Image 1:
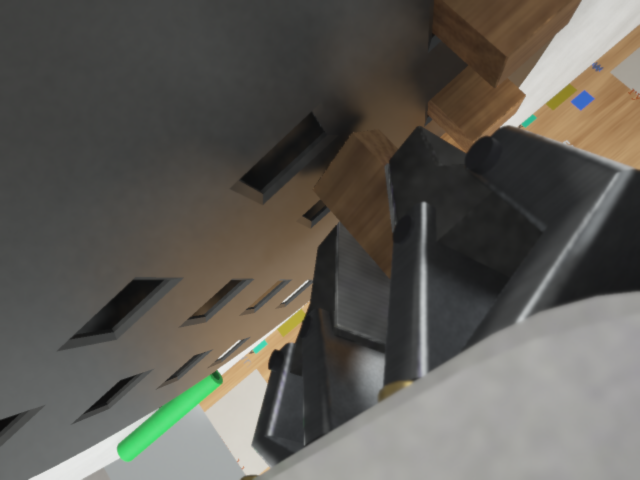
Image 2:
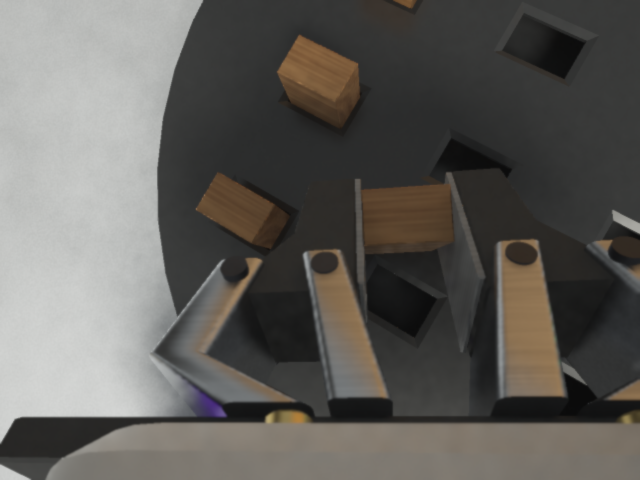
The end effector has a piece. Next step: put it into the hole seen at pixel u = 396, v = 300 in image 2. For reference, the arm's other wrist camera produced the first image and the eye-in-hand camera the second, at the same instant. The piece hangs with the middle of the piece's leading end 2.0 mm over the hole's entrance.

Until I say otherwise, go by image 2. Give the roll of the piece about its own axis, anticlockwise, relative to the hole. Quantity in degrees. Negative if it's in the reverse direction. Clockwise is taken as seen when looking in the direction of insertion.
+33.1
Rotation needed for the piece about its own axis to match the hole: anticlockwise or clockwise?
Clockwise
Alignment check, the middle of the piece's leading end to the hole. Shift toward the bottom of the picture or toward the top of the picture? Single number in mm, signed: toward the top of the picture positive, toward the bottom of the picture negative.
-18.8
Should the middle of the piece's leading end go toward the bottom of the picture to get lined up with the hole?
Yes
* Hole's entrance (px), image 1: (288, 159)
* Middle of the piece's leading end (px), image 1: (344, 159)
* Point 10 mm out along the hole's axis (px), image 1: (319, 195)
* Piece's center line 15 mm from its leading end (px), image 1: (386, 205)
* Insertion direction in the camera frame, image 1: [-0.63, -0.75, 0.23]
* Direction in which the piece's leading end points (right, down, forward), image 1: [-0.63, -0.75, 0.23]
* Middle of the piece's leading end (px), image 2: (396, 232)
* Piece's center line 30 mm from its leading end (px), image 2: (406, 215)
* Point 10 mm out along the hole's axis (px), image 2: (398, 303)
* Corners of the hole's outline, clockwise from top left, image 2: (377, 263), (438, 298), (415, 338), (355, 302)
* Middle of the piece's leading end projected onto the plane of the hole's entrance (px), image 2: (395, 232)
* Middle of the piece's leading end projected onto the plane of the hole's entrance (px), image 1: (339, 153)
